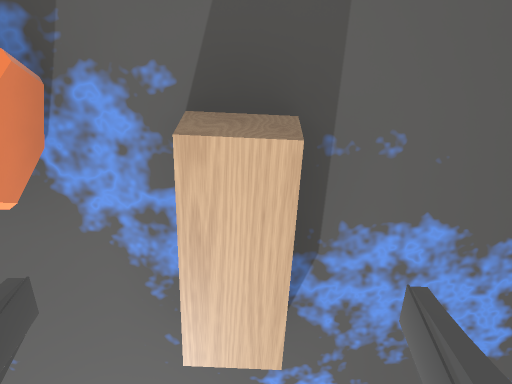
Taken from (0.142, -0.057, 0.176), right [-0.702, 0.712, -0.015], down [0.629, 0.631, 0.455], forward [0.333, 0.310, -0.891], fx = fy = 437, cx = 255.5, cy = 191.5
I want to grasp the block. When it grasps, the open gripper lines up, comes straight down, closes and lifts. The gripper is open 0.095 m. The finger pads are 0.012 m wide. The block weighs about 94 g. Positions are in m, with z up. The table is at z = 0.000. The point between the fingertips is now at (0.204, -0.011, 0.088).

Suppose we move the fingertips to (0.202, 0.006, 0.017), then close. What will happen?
It's held firmly, and lifts cleanly.

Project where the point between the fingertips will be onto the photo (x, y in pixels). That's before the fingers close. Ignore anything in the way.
(268, 204)

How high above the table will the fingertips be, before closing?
0.017 m

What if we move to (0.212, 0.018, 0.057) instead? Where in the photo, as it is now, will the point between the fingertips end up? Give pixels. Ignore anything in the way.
(271, 297)

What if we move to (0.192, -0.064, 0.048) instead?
(127, 84)
